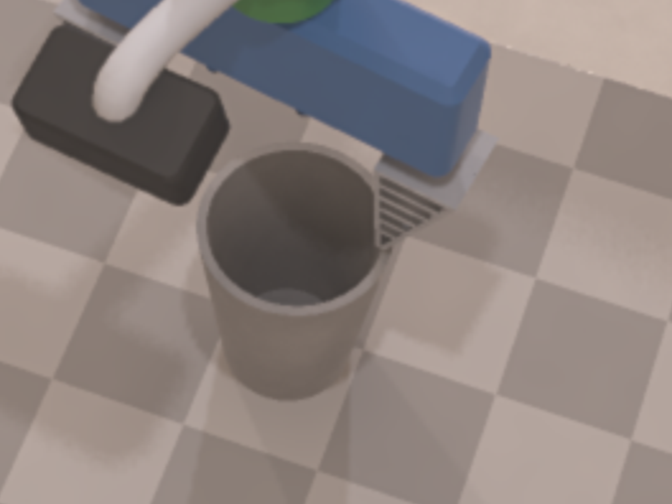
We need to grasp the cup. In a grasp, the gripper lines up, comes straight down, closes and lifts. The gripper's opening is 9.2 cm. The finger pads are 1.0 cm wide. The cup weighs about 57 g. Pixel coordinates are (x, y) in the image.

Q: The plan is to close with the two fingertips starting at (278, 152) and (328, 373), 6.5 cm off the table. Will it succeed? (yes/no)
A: yes
